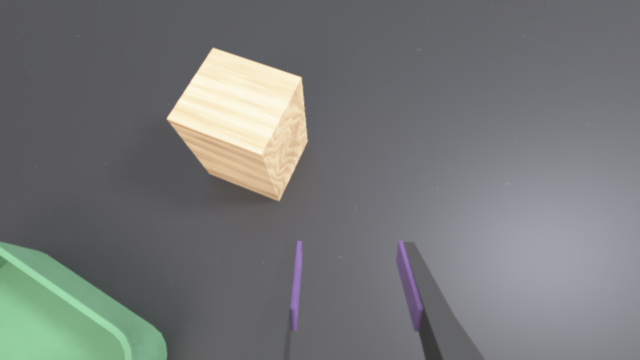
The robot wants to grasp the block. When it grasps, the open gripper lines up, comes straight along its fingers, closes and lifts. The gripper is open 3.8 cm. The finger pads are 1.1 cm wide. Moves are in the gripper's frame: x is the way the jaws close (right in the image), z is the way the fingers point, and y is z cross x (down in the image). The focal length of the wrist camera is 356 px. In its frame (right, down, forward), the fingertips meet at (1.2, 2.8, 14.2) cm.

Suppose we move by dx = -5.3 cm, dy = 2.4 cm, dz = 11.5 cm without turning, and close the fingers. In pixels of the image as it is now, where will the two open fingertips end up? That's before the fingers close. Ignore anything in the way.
(237, 172) and (290, 172)

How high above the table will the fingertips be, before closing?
6.3 cm

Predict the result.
A finger catches its edge, and pushes it aside.

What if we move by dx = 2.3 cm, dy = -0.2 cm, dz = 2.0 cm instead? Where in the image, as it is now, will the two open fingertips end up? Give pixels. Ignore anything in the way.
(354, 218) and (440, 218)

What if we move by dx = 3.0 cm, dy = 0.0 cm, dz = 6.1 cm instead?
(362, 178) and (432, 178)
